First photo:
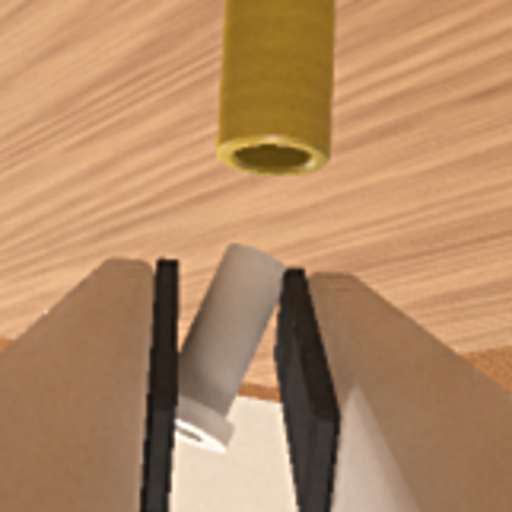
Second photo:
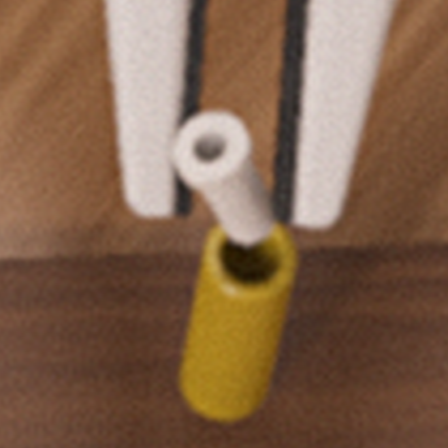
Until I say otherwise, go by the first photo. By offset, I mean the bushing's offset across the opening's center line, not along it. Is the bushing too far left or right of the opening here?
left

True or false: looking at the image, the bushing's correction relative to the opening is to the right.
True

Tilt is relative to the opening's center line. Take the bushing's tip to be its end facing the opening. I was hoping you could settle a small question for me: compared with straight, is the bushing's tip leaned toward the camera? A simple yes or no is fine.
No

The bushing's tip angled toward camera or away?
away

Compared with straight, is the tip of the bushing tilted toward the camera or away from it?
The tip is tilted 3.5° away from the camera.

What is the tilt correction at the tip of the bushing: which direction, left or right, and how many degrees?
Left, 20.6°

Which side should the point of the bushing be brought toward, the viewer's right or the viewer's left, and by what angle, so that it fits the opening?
The viewer's left, 20.6°

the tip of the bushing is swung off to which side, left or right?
right
